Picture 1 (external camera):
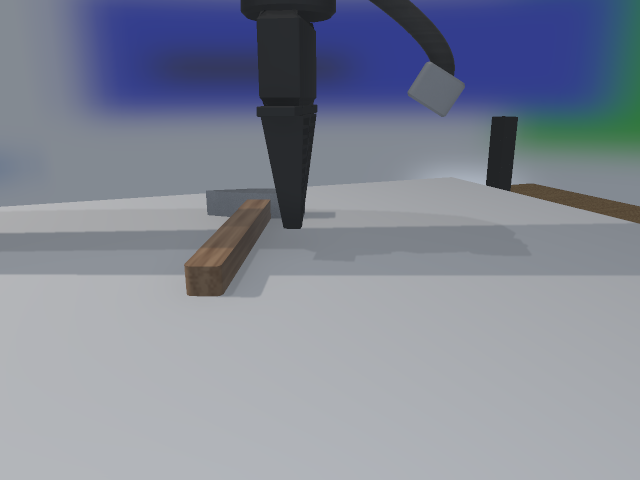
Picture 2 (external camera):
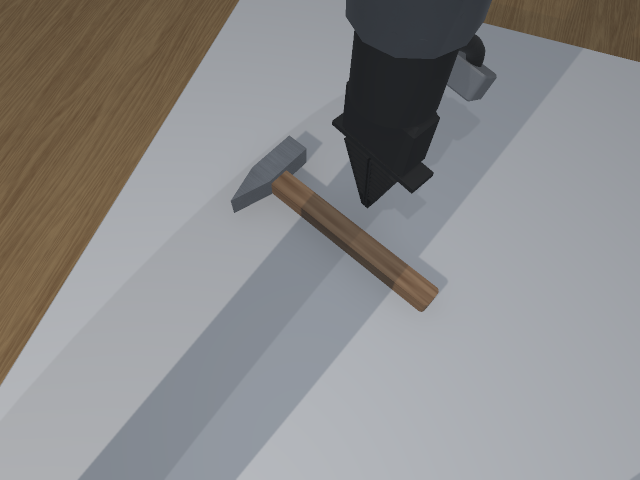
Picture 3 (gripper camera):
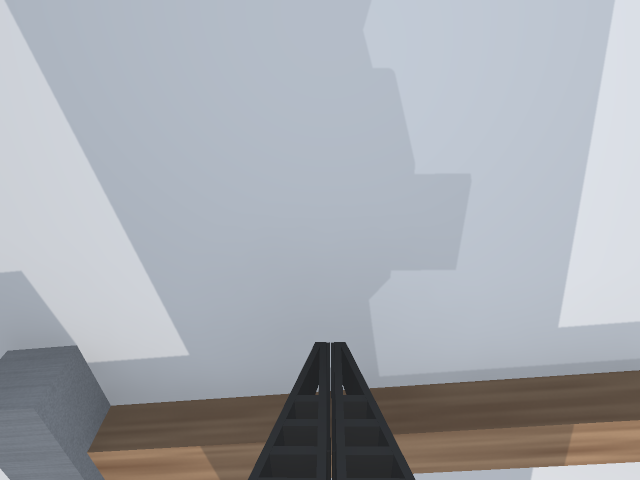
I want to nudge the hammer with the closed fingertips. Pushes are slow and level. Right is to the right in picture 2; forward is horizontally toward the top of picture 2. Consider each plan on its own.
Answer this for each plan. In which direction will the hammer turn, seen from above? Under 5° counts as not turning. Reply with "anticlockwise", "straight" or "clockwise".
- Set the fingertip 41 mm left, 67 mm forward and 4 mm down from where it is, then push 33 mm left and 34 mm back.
straight
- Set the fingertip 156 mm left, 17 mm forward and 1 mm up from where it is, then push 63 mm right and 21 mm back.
anticlockwise
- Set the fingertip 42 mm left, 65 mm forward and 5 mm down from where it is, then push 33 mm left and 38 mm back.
straight
